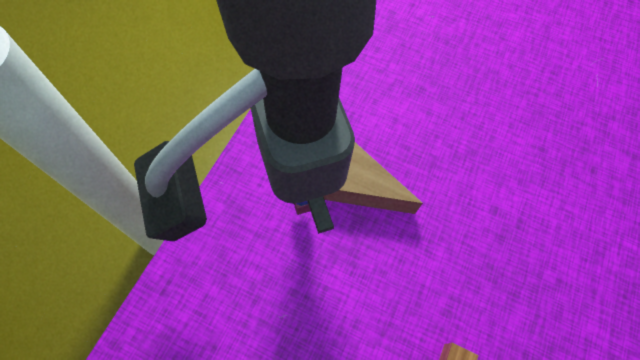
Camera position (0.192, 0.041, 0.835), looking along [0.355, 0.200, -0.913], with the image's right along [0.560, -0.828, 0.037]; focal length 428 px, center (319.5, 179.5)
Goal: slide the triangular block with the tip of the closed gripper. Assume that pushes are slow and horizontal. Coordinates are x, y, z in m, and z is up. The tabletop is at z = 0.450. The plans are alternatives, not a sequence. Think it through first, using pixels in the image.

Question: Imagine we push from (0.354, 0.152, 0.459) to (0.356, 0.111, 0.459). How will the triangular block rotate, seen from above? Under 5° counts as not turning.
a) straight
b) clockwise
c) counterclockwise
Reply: Center of mass: (360, 180)
Path: (304, 152) to (340, 173)
Looking along the push, its line passes 0.001 m right of the center of mass.
That leaves almost no lever to turn it.
Answer: a

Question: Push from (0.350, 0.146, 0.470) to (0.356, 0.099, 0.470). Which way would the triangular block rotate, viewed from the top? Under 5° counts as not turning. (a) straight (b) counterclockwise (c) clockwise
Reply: Center of mass: (360, 180)
Path: (308, 153) to (352, 174)
The line of the push goes through the center of mass.
That leaves almost no lever to turn it.
Answer: a

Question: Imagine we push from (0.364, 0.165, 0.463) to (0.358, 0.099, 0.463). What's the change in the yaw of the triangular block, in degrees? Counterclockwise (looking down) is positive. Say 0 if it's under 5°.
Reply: Center of mass: (360, 180)
Path: (300, 137) to (352, 176)
The line of the push goes through the center of mass.
That leaves almost no lever to turn it.
Answer: 0
